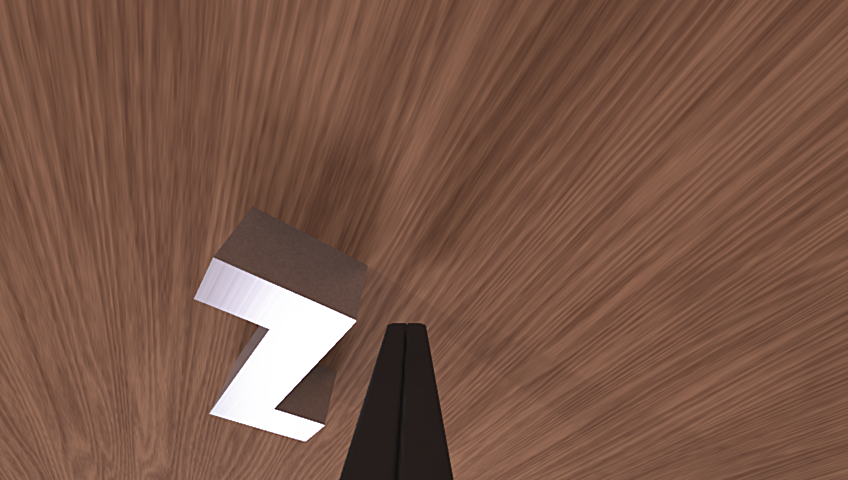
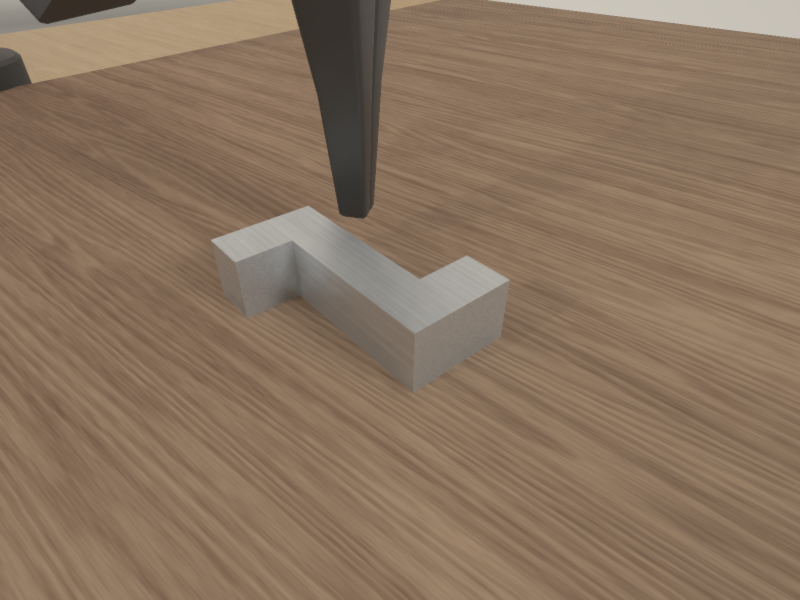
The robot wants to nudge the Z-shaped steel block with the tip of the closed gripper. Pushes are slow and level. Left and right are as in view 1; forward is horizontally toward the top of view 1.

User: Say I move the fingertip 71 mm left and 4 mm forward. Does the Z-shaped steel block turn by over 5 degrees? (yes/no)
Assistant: yes
